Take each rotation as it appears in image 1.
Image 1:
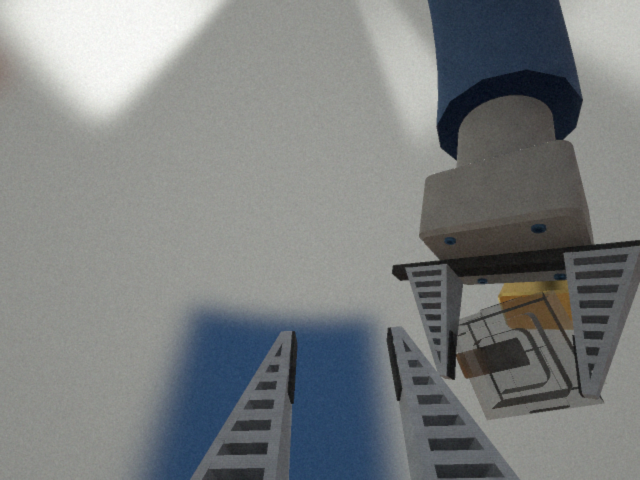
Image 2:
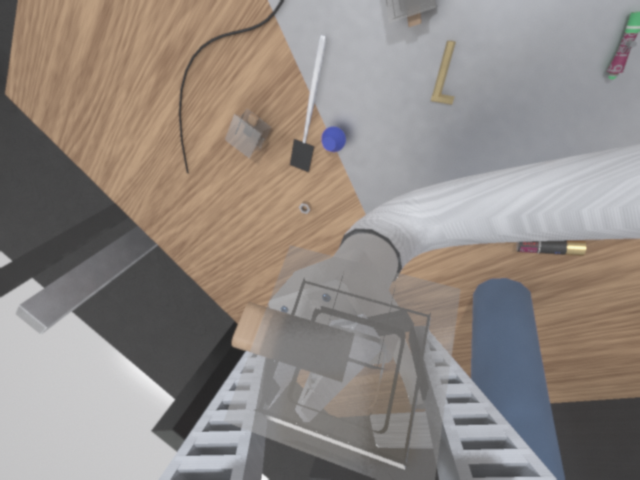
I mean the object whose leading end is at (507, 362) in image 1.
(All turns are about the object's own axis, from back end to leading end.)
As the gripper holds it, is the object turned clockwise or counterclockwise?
Counterclockwise
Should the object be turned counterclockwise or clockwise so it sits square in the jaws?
Clockwise
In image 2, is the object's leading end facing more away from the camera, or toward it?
Away
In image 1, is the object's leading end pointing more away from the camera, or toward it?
Toward
